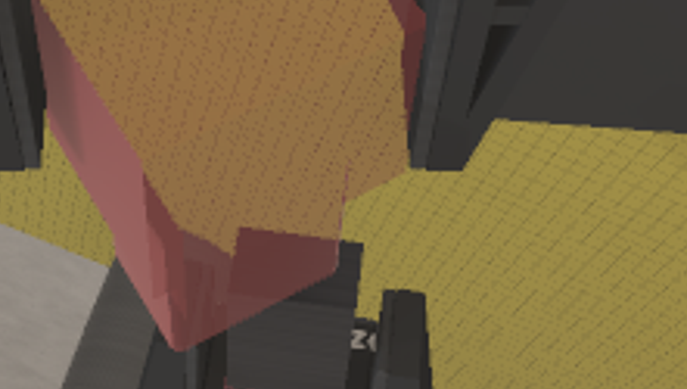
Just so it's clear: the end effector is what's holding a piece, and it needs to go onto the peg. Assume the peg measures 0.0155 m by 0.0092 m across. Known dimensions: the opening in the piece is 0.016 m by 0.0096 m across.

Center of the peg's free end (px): [296, 267]
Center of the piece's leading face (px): [225, 259]
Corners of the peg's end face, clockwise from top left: [238, 226], [364, 242], [356, 310], [227, 292]
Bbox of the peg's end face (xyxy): [227, 226, 364, 310]
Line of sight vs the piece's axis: 28°
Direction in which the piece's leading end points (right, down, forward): [0.00, 0.57, 0.82]
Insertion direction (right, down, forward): [0.00, 0.57, 0.82]
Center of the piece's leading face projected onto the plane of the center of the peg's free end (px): [225, 265]

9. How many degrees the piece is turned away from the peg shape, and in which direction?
38° counterclockwise

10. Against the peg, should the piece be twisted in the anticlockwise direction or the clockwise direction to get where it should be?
clockwise

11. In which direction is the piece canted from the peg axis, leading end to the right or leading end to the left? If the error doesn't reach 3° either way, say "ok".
ok

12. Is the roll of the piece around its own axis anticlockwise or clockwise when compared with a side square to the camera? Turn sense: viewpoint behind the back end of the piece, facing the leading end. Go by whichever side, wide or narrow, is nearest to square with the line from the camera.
Anticlockwise

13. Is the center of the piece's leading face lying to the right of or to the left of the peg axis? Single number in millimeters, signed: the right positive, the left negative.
-8.6

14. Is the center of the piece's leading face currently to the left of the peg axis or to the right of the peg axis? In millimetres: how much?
Left, 8.6 mm

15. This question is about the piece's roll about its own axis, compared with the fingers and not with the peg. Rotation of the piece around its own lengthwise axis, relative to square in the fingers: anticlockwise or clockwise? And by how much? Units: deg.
Anticlockwise, 30°
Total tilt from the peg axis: 0°
